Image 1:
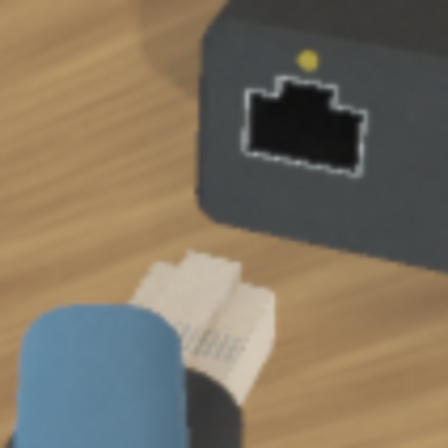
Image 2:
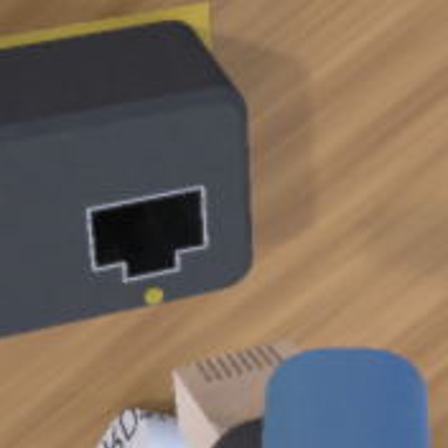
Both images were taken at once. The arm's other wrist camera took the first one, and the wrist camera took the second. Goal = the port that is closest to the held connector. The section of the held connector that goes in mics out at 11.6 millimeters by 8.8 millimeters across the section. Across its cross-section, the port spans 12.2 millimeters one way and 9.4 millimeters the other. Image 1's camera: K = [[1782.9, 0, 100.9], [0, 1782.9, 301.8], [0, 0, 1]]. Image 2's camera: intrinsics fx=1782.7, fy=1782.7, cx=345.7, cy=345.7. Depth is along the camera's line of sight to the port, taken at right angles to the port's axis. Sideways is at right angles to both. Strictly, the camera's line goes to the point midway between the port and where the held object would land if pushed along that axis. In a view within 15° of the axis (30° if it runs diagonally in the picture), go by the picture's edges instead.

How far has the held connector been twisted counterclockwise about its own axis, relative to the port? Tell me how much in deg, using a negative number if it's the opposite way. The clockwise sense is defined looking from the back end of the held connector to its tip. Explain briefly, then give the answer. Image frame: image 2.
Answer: Across its tip, its midline runs from (174, 397) to (290, 366)
Matched to the port, that would run from (174, 397) to (290, 366)
So it's rolled about 0°
So: 0
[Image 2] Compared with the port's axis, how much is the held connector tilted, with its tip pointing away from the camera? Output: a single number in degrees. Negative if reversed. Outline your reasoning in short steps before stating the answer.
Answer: If it were straight, the held connector would be seen about 41° from end-on
It's seen about 37° from end-on
Its back end leans 41 - 37 = 4° toward the camera, so its tip points away from the camera
So: 4
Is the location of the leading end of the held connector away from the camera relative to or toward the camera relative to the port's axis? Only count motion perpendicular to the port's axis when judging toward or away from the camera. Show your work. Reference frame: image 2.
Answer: Image 2: tip at (233, 381), port at (148, 228)
Image 1: tip at (215, 301), port at (303, 132)
Let g be the gap along the axis, d the offset away from image 2's camera, and s the offset to the right in image 2
s ≈ -0.1 mm
In image 2 it looks 16.4 mm out along the axis: 0.57 g + 0.82 d = 16.4
In image 1 it looks 17.4 mm out along the axis: 0.55 g - 0.61 d + 0.57 s = 17.4
Solving: g = 30.4 mm, d = -1.2 mm
So: Toward
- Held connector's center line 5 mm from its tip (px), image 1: (195, 335)
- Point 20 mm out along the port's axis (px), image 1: (244, 232)
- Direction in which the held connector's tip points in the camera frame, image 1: [0.40, -0.61, 0.68]
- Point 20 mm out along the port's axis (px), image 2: (205, 330)
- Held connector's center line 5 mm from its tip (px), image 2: (252, 408)
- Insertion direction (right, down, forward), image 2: [-0.37, -0.55, 0.75]
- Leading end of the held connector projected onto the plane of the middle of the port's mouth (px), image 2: (142, 220)
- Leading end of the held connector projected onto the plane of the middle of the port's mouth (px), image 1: (307, 142)
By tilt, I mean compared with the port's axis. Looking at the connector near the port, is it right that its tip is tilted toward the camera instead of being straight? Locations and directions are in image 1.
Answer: Yes
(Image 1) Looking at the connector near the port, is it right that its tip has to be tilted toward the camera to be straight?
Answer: No
